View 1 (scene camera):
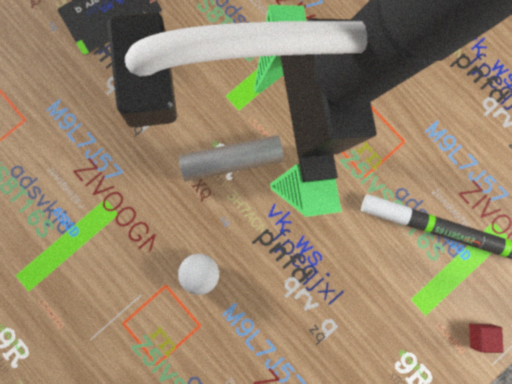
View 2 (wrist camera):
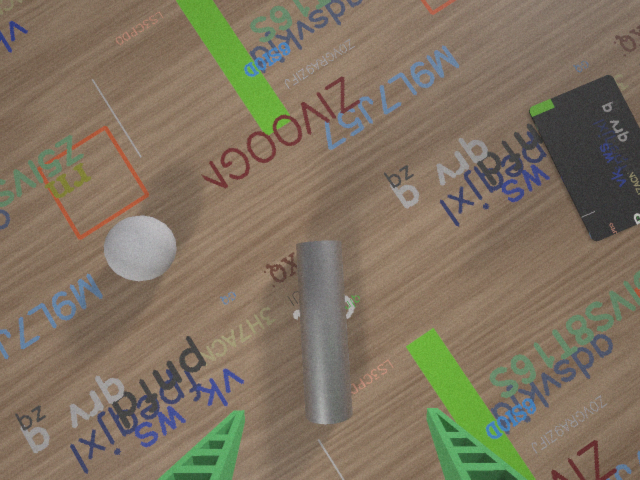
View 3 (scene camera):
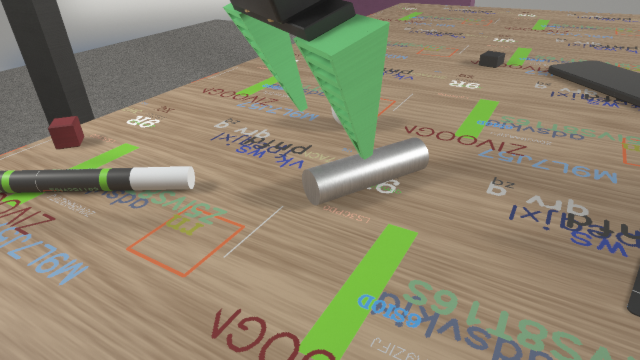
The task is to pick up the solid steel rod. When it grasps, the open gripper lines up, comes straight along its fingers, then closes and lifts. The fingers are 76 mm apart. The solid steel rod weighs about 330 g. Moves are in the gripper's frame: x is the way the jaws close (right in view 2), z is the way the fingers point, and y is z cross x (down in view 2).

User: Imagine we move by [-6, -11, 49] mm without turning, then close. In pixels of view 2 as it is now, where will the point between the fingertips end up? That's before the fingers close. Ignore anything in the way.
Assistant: [321, 332]

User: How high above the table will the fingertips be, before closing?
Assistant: 9 mm

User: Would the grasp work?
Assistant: Yes

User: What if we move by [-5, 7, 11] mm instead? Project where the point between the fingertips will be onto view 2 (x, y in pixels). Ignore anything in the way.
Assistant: [322, 410]

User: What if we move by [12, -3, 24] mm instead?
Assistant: [358, 372]

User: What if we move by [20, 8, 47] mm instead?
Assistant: [370, 366]

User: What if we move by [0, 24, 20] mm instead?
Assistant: [334, 427]

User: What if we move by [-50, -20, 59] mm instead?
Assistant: [242, 310]

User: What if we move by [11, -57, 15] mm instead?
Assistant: [359, 274]
